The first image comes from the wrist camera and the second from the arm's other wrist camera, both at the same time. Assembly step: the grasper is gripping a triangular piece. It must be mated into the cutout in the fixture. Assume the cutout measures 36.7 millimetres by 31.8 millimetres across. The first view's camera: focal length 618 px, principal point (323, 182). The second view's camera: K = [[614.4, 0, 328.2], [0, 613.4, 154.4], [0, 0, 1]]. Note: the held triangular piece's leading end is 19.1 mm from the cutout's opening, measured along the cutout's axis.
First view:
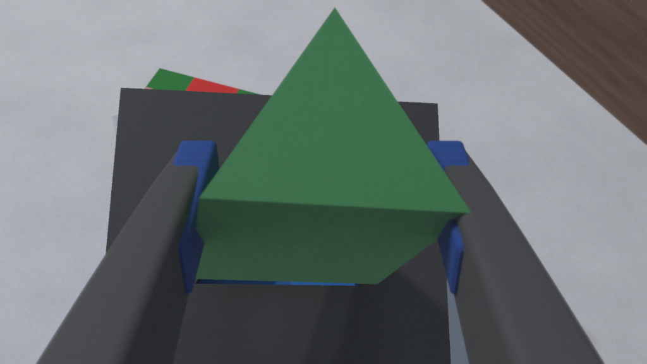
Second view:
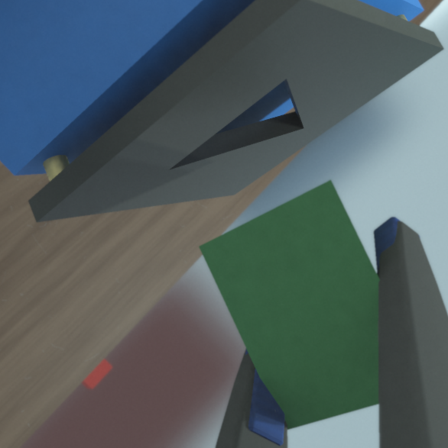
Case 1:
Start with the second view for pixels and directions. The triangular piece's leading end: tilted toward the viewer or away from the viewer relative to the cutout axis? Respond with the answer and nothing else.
toward
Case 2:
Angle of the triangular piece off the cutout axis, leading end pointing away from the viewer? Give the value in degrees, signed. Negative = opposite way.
-9
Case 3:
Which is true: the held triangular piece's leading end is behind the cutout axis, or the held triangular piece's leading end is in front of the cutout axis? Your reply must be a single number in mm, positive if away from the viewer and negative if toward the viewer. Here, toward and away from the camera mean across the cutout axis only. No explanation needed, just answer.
-1
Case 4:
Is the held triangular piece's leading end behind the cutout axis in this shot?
no
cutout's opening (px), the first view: (280, 237)
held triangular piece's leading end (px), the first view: (287, 229)
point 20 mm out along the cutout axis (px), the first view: (286, 220)
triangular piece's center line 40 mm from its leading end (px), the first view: (334, 141)
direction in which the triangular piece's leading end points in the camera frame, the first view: [-0.22, 0.37, 0.90]
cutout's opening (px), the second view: (254, 127)
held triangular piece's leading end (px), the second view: (286, 204)
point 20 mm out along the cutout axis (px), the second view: (292, 206)
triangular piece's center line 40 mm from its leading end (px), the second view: (368, 374)
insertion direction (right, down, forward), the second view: [-0.45, -0.87, 0.22]
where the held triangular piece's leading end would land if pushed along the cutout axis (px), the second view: (248, 128)
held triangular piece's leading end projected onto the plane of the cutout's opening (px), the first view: (281, 244)
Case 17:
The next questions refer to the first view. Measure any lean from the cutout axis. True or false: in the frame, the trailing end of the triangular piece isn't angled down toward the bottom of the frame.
True
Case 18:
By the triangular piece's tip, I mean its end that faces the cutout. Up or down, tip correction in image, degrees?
Up 7°
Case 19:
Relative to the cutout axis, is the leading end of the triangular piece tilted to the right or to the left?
left
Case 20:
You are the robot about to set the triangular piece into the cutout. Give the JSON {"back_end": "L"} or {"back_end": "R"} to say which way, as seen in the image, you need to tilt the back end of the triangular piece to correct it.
{"back_end": "L"}
